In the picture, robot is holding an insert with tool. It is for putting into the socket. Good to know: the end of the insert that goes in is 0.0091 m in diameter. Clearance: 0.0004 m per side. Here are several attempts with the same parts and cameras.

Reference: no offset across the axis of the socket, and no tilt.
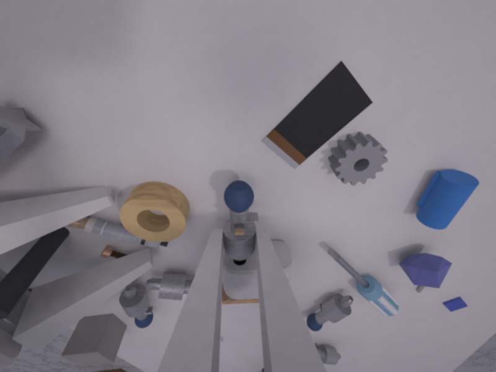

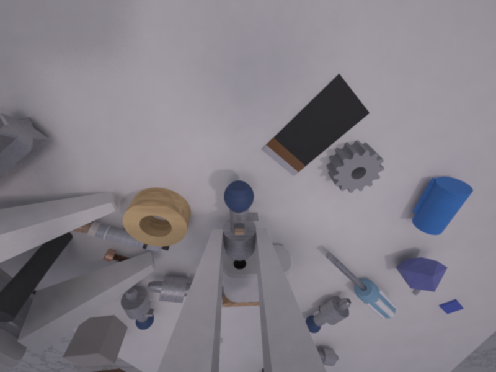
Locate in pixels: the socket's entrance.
[239, 263]

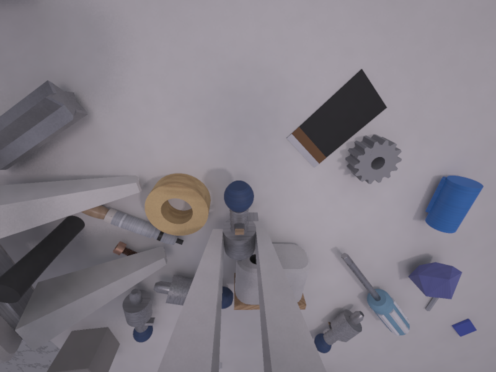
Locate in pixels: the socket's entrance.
[256, 259]

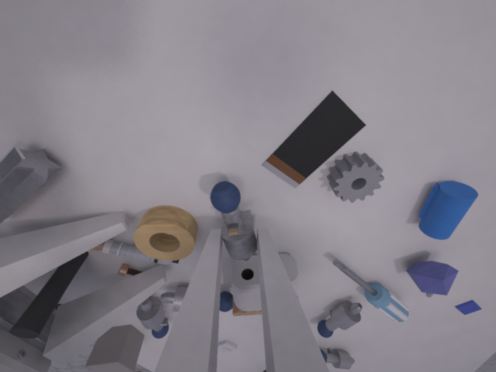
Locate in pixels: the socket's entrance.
[247, 274]

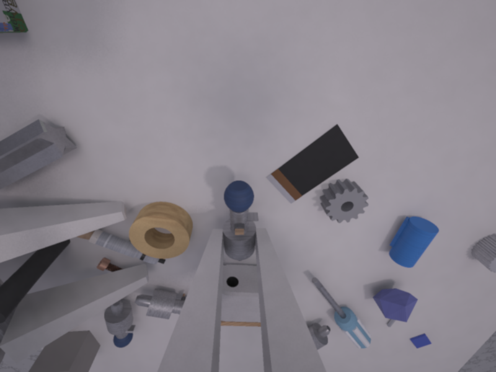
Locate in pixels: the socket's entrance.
[232, 281]

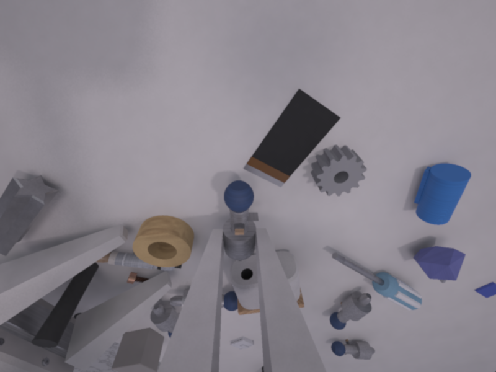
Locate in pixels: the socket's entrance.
[246, 274]

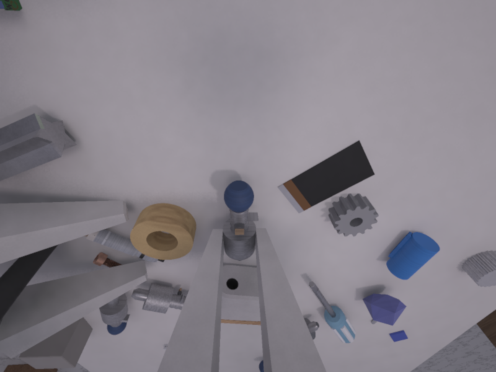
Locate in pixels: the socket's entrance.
[232, 283]

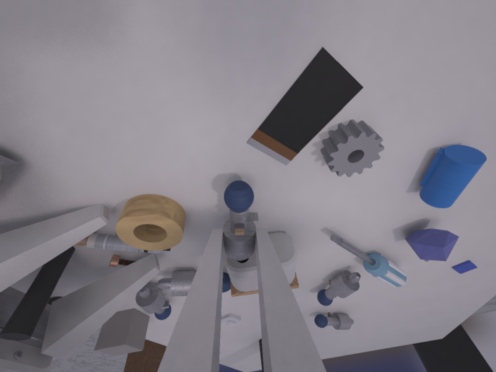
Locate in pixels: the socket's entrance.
[242, 256]
